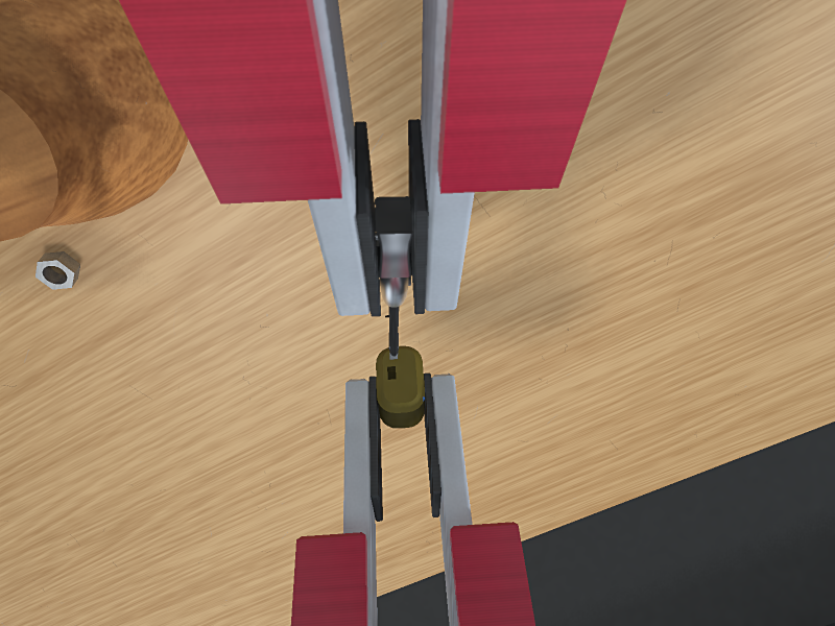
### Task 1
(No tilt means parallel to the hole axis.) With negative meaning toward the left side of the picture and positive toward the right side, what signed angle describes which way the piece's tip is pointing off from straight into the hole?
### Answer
-2°

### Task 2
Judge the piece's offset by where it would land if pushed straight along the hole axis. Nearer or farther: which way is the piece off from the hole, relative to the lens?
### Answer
Farther

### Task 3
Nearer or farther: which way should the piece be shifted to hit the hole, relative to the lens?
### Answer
Nearer

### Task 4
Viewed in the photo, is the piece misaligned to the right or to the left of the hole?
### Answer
Right

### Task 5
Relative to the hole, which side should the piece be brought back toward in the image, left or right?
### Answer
Left
